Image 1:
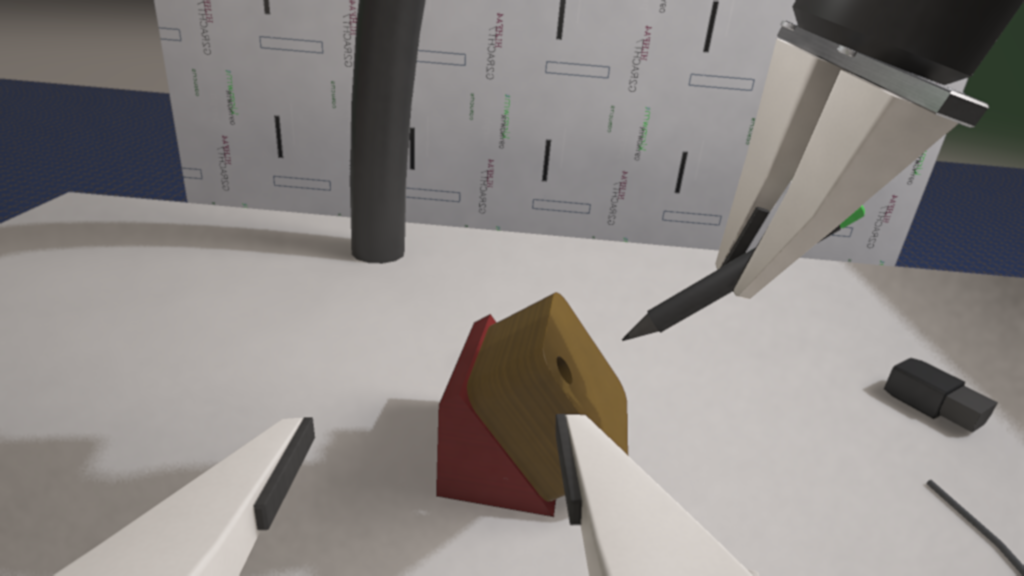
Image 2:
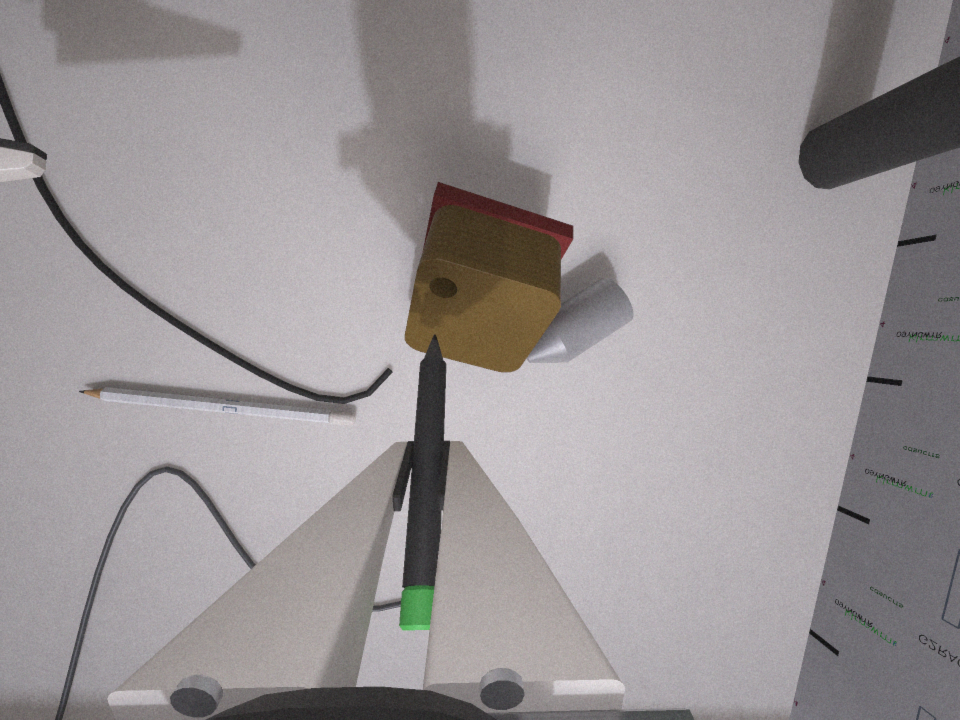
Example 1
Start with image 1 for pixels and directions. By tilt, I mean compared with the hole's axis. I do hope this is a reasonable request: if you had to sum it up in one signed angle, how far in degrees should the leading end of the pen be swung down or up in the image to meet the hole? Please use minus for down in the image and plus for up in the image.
+5°
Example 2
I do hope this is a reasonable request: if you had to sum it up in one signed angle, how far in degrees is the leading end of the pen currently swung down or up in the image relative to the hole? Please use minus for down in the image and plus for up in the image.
-5°
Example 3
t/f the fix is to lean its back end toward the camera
true
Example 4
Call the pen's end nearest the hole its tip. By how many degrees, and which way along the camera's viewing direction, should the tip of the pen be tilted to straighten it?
6° away from the camera
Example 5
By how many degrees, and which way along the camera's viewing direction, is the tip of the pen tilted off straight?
6° toward the camera
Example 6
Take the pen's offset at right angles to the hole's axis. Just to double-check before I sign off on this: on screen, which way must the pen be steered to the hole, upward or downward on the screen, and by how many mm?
Downward, 1.2 mm
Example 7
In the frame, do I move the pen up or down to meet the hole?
down
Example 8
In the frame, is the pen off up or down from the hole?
up
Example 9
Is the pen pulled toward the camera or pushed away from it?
pushed
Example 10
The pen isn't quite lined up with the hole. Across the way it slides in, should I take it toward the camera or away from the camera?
toward
